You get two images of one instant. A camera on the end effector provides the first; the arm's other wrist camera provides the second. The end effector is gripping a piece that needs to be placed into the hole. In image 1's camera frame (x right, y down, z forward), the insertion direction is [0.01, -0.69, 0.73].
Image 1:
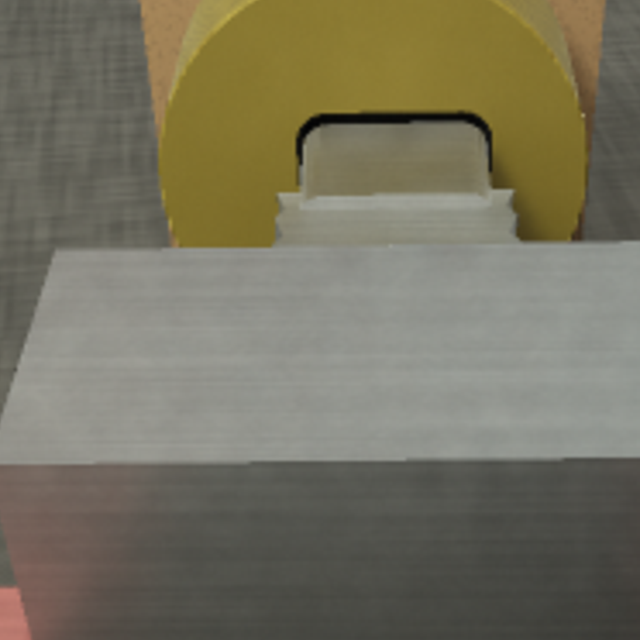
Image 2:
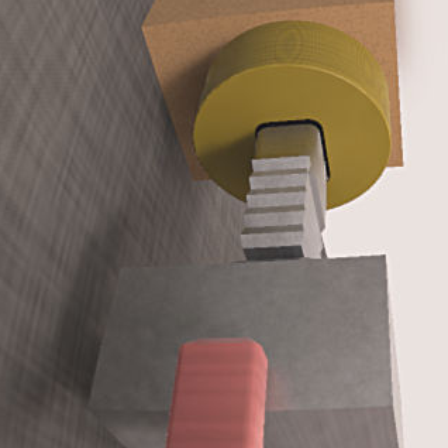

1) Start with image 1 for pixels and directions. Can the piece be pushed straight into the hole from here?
Yes. It's lined up and straight, so slide it straight in.
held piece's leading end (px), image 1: [395, 182]
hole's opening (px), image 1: [394, 181]
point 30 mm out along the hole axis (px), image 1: [395, 327]
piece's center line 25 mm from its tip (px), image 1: [396, 301]
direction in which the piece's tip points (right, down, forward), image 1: [0.01, -0.69, 0.73]
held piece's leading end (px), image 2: [293, 155]
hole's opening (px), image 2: [293, 154]
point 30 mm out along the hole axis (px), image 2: [284, 249]
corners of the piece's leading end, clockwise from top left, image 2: [257, 127], [316, 123], [326, 180], [272, 184]
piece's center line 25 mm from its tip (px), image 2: [286, 233]
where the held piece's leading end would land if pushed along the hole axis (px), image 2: [293, 154]
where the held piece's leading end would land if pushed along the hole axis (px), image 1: [395, 182]
